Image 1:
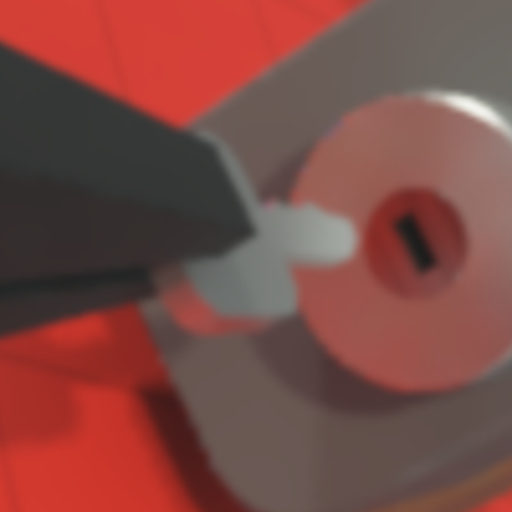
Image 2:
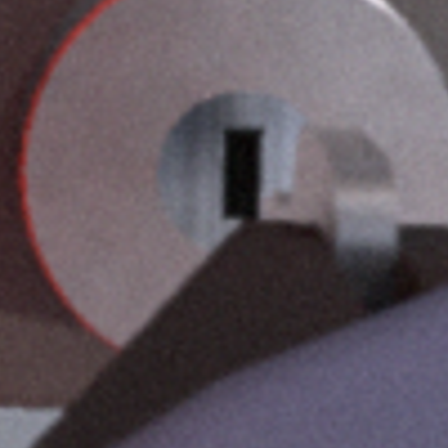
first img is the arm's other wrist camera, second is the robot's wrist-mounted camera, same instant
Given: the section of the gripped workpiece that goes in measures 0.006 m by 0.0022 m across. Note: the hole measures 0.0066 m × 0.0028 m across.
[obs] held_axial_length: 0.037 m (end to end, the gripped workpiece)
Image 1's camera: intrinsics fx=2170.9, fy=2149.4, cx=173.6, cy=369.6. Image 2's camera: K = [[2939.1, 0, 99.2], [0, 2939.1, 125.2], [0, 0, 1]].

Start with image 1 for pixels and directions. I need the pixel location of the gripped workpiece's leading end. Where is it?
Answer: (343, 233)

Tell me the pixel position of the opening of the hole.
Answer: (415, 243)

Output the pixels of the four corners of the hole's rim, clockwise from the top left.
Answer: (390, 222), (411, 209), (440, 264), (418, 277)

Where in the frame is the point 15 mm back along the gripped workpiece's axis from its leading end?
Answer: (271, 232)

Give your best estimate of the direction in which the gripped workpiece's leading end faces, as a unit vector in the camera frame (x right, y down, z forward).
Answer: [0.51, -0.04, 0.86]

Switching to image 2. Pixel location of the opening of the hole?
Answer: (241, 173)

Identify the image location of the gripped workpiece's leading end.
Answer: (278, 210)

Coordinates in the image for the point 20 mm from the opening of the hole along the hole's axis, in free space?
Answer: (266, 236)

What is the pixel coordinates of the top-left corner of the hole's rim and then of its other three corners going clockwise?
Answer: (223, 127), (263, 128), (259, 219), (220, 218)

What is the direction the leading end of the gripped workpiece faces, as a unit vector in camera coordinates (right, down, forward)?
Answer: [-0.06, -0.16, 0.98]

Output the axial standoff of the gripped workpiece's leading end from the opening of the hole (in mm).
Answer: 17 mm

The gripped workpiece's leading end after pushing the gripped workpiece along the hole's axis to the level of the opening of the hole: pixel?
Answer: (256, 158)

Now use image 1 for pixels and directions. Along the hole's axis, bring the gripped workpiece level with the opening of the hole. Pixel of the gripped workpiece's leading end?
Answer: (418, 229)

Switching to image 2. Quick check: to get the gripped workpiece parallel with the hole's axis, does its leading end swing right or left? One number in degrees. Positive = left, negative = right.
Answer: -2

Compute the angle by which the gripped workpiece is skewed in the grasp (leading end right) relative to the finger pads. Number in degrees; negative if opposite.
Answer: -2

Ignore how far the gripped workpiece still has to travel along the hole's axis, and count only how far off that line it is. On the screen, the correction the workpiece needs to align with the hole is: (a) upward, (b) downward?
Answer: (b) downward

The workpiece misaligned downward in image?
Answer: No
